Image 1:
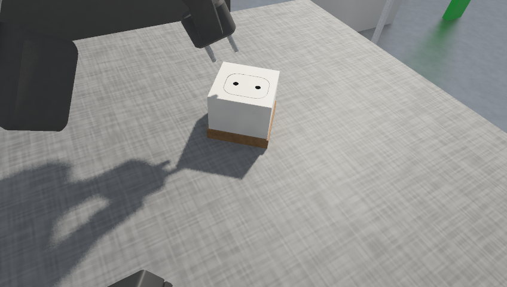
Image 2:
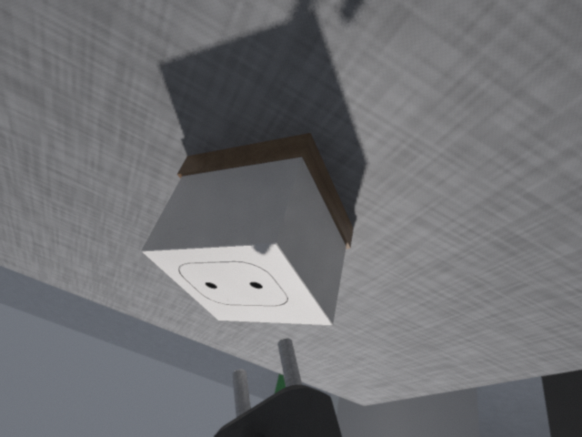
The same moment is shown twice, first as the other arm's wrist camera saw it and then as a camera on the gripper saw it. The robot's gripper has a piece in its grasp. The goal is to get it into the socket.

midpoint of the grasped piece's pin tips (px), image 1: [225, 56]
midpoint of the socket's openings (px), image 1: [246, 85]
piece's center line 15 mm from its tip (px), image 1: [217, 39]
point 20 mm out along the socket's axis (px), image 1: [248, 65]
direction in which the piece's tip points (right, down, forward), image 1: [0.38, 0.67, 0.64]
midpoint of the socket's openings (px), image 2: [232, 285]
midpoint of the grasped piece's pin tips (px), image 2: [261, 357]
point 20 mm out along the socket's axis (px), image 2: [213, 339]
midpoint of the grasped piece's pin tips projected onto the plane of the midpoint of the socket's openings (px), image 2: [280, 286]
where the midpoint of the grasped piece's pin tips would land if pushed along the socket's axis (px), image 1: [225, 81]

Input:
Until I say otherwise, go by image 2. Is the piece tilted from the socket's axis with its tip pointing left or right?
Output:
left

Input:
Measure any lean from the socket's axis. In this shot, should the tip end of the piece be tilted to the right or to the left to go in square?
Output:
It should be tilted to the right.

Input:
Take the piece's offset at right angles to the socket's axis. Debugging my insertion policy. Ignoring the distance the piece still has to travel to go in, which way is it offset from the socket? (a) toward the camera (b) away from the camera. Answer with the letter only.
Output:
a

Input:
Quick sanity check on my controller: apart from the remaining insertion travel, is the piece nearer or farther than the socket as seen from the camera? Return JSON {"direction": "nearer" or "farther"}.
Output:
{"direction": "nearer"}

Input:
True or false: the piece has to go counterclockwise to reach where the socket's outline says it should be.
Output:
False.

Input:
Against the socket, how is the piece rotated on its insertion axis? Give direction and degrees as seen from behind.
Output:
Anticlockwise 19°

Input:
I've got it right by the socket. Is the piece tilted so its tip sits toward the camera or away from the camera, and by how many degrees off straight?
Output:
Tip away from the camera, 17°

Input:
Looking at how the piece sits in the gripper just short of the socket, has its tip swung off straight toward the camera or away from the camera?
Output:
Its tip has swung 17° away from the camera.
